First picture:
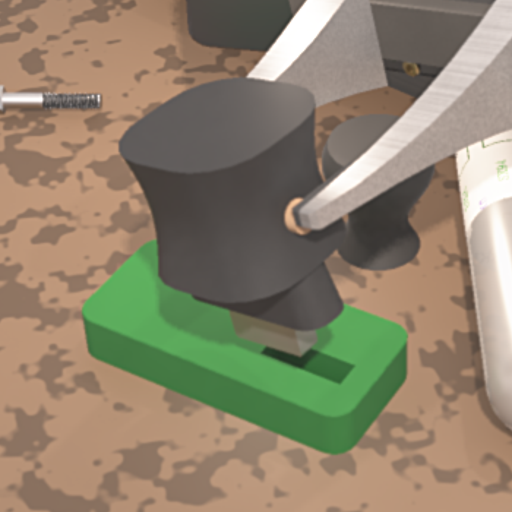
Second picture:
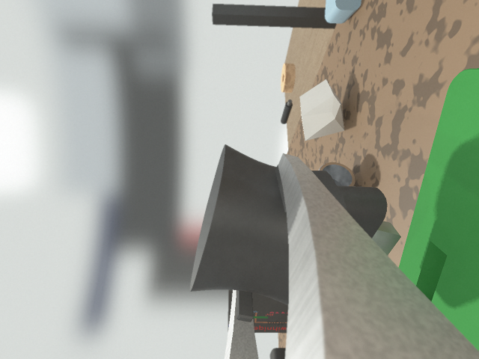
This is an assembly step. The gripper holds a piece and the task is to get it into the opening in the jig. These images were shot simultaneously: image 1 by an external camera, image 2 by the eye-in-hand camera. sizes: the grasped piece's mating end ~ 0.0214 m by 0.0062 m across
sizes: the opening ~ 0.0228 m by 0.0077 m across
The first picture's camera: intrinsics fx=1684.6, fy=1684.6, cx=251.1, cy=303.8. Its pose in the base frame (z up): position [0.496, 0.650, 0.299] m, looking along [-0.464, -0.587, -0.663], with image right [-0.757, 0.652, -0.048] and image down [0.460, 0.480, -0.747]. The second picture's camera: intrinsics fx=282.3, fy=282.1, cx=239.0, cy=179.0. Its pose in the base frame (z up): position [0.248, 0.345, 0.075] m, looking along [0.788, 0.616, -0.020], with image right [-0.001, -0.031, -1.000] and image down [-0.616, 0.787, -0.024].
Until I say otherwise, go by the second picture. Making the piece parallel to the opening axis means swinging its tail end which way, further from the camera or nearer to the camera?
further
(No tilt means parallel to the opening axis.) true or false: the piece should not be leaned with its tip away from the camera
true
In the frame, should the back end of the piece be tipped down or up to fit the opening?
down
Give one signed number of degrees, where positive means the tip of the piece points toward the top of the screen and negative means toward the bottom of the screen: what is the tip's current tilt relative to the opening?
-10
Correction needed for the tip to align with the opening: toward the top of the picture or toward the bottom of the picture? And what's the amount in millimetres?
8 mm down
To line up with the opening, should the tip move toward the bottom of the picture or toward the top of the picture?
down
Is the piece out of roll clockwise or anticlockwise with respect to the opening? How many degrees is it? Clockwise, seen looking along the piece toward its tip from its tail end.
9° clockwise
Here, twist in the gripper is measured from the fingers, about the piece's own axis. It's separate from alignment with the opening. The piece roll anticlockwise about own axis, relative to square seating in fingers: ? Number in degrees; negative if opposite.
0
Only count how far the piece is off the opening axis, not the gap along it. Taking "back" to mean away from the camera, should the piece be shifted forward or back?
forward
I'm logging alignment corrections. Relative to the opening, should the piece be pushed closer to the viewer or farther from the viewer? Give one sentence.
It should be pushed closer to the viewer.
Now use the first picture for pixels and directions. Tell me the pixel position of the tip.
[277, 339]
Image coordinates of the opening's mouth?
[307, 359]
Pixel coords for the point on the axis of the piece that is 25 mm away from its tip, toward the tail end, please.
[252, 252]
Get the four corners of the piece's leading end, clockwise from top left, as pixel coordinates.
[238, 337], [254, 324], [316, 342], [300, 356]
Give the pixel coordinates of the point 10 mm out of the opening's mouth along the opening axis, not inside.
[306, 329]
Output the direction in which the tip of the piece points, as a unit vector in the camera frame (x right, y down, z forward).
[0.24, 0.82, 0.52]
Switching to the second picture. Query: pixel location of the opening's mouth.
[428, 278]
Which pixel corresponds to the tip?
[380, 253]
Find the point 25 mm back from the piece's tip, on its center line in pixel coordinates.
[311, 237]
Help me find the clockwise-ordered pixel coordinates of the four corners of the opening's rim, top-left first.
[430, 240], [447, 255], [426, 316], [412, 298]
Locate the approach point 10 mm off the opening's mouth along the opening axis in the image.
[396, 278]
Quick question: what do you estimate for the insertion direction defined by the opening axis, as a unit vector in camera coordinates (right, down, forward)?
[1.00, 0.02, 0.02]
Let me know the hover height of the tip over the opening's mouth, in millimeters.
12
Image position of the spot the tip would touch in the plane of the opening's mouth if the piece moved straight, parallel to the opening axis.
[415, 254]
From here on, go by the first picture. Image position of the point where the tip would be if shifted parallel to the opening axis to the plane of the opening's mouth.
[278, 375]
